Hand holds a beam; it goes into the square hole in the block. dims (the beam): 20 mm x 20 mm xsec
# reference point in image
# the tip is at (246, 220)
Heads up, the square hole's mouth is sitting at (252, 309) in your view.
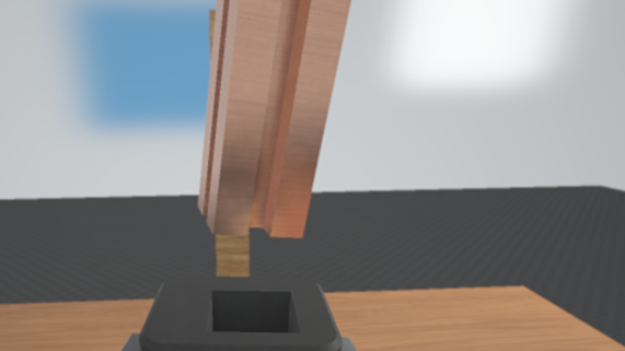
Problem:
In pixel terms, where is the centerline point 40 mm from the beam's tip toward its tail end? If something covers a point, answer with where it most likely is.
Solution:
(275, 24)
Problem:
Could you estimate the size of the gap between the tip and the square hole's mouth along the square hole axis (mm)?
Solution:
22.4 mm
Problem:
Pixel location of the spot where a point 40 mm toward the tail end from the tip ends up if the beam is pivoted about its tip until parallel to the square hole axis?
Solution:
(250, 23)
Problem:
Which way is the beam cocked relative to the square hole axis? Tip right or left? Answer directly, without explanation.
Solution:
left
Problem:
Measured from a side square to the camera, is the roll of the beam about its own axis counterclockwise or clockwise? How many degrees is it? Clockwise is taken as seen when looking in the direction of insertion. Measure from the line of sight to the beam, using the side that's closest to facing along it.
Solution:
counterclockwise, 18°
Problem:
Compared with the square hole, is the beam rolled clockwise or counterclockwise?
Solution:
counterclockwise
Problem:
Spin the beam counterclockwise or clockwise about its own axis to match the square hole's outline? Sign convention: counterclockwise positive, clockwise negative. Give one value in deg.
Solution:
-15
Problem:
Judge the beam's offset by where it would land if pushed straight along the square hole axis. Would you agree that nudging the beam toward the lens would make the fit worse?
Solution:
No
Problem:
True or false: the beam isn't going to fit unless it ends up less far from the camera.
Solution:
True
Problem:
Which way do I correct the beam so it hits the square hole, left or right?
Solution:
right
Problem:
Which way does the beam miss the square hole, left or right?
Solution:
left
